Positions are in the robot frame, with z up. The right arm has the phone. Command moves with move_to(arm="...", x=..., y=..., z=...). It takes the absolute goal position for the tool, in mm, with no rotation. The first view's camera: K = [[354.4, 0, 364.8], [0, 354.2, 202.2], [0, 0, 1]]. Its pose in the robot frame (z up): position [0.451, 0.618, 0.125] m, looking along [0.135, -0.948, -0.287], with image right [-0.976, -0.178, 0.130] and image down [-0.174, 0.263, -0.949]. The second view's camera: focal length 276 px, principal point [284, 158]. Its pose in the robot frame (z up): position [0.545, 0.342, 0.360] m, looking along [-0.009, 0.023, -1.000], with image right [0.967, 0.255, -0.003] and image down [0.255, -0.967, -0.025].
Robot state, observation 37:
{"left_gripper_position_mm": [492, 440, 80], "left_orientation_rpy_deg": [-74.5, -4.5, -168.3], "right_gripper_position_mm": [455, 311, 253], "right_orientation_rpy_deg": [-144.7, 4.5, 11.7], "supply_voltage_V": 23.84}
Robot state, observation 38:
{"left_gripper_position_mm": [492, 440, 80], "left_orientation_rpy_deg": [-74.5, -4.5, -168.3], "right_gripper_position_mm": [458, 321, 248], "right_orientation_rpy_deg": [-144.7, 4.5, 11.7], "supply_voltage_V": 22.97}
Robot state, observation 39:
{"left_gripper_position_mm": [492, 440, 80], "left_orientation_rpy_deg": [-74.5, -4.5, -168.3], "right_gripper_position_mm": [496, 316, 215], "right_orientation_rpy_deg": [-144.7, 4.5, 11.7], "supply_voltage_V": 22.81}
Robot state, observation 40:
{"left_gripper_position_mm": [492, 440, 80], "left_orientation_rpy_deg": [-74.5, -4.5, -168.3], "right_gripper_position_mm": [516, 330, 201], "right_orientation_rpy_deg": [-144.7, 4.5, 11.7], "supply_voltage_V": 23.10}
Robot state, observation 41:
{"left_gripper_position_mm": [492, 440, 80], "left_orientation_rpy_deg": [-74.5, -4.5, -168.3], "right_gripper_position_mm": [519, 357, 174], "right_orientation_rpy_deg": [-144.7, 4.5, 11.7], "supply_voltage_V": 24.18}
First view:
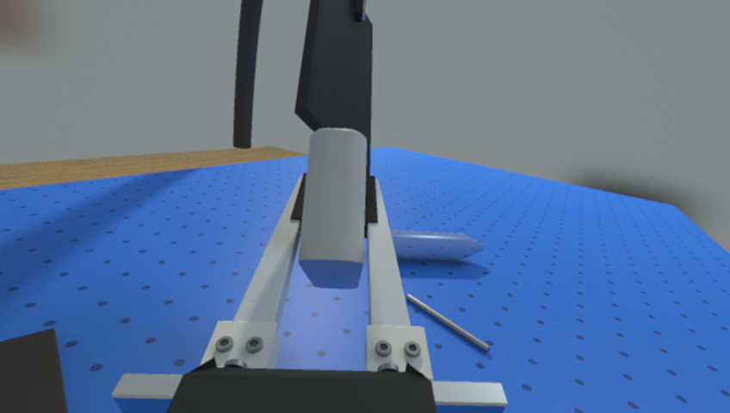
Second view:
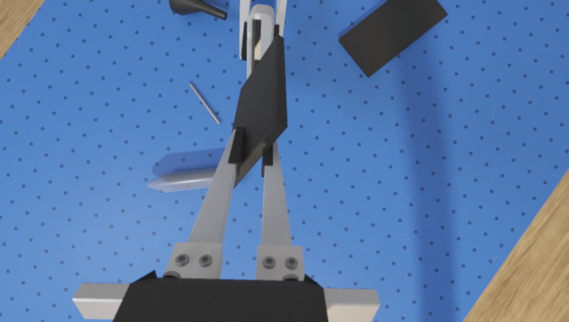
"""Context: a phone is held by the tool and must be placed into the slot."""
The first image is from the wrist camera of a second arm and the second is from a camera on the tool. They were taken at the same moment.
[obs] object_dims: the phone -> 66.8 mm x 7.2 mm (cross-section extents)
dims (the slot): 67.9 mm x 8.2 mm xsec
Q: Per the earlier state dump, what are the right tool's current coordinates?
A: [519, 357, 174]
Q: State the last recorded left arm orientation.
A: [-74.5, -4.5, -168.3]
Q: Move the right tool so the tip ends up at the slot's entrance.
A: move_to(arm="right", x=511, y=366, z=167)
